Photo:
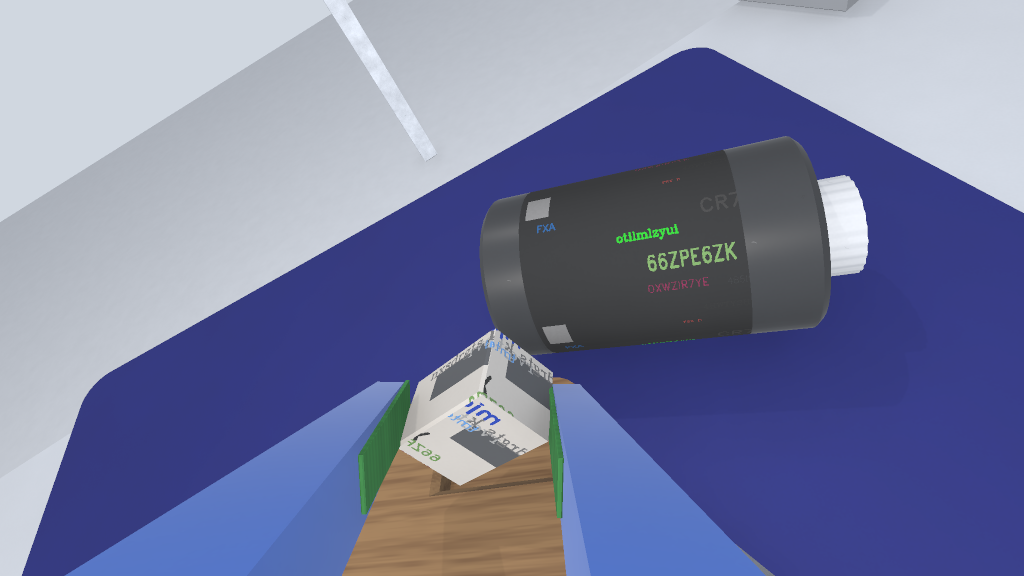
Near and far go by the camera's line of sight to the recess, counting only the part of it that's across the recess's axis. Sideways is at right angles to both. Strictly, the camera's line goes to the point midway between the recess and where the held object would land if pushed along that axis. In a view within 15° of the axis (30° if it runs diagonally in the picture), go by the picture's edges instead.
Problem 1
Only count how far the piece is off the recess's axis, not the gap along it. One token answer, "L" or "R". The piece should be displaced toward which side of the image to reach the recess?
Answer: L
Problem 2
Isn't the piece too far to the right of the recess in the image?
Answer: Yes
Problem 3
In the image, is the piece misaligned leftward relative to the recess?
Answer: No
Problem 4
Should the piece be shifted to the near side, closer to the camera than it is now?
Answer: No
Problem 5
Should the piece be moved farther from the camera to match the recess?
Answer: Yes
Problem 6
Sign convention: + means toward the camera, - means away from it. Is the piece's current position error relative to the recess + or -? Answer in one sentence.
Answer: The error is +.
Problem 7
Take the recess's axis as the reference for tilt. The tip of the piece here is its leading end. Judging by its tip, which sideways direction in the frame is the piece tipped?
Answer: Right
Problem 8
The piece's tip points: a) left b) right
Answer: b
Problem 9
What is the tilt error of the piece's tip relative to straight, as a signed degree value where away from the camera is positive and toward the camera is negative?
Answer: -22°
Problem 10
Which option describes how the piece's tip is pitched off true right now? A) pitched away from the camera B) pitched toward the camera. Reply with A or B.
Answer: B
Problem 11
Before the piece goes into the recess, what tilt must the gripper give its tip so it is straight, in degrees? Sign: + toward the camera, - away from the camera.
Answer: -22°
